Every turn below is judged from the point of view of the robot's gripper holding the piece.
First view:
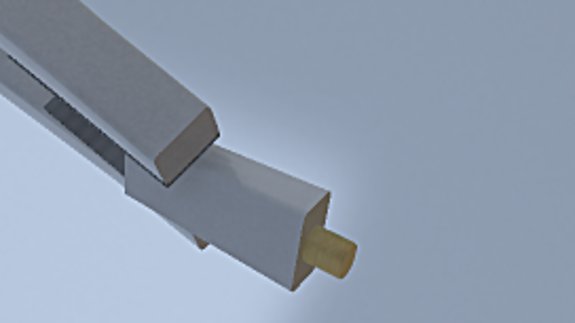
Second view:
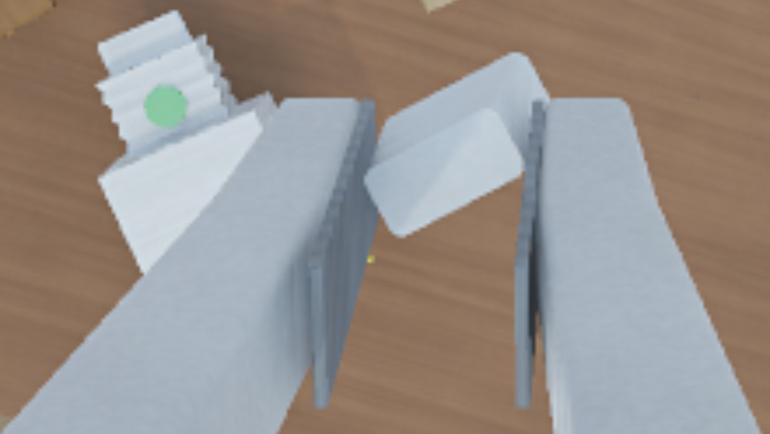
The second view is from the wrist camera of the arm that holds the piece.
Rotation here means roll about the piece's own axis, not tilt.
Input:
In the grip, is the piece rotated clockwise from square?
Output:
no

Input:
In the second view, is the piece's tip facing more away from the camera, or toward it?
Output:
away
